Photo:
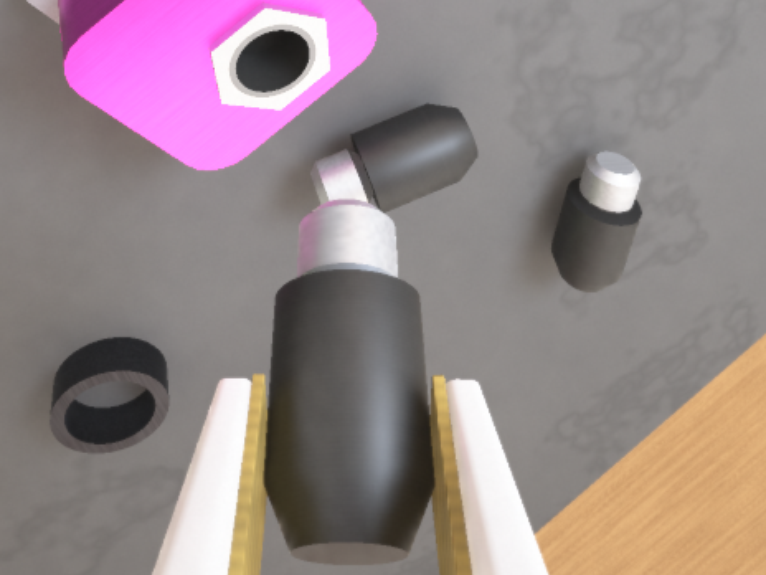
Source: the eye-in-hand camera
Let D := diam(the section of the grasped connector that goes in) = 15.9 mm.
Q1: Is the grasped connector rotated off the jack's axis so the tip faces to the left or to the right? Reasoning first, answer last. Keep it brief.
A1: Tip at (346, 215)
30 mm back along its center line: (348, 422)
If it were straight, that would be at (429, 390)
The difference has a component of 88.9 px to the left
At about 7.52 px/mm, that's 88.9 / 7.52 = 11.8 mm
Its tail end leans asin(11.8 / 30) = 23° that way, so its tip points to the right
So: right
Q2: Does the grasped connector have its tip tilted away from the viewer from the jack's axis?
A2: no
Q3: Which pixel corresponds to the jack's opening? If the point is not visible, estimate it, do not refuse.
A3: (273, 61)
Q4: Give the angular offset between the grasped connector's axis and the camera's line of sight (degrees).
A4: 62°
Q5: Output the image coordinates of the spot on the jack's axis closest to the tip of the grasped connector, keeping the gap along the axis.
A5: (346, 216)
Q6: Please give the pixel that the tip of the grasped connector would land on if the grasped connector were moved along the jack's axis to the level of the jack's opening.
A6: (273, 61)
